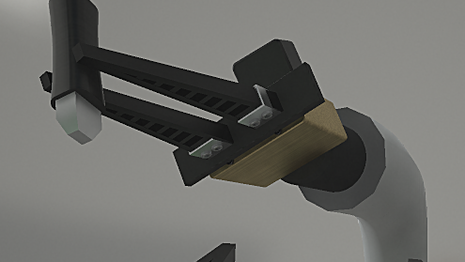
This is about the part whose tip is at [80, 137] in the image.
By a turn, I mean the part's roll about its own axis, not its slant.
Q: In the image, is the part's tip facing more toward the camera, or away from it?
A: toward
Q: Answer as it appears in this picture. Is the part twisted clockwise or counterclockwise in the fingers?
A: clockwise
